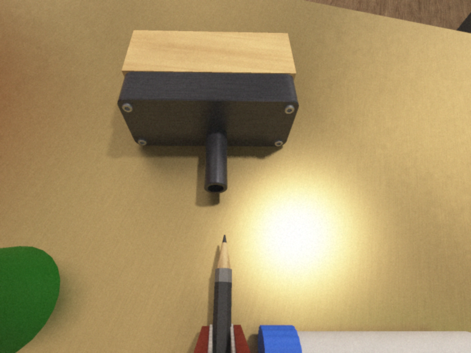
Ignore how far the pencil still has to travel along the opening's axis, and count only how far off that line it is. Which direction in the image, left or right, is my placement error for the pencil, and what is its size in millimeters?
Right, 4.9 mm

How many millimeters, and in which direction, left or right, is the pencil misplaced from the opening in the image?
4.9 mm, right

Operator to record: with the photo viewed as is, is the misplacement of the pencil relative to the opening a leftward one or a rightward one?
Rightward

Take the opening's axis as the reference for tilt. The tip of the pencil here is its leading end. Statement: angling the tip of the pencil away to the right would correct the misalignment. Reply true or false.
false

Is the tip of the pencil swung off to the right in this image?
Yes.

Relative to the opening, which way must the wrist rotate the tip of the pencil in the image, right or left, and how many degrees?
Left, 2 degrees

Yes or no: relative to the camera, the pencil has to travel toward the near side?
Yes

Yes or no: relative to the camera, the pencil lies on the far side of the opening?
Yes
